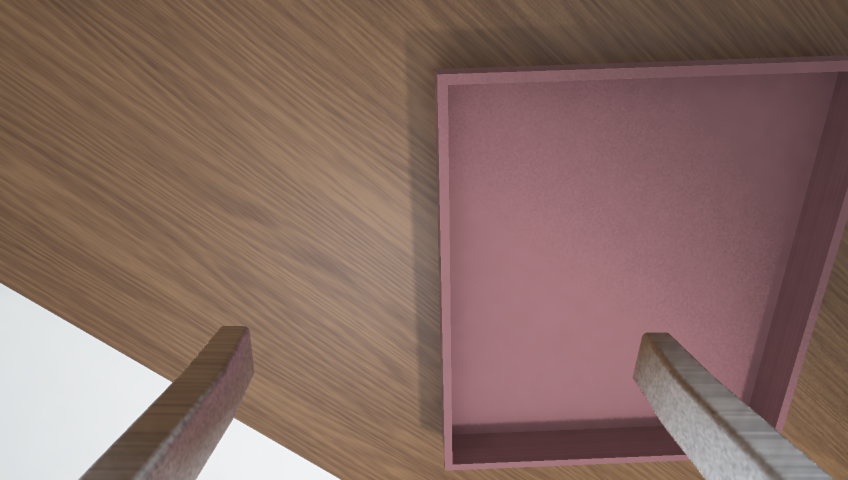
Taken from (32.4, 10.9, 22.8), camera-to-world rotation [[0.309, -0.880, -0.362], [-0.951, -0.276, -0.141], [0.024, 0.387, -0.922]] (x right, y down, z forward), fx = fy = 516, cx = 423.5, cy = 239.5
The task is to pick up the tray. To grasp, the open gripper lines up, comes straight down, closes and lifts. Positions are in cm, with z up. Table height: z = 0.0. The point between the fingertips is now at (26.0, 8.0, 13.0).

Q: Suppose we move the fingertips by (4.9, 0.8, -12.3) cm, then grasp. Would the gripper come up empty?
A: Yes

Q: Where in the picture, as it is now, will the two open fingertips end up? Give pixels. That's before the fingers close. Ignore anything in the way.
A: (339, 74) and (552, 81)

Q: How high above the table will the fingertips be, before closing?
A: 0.7 cm
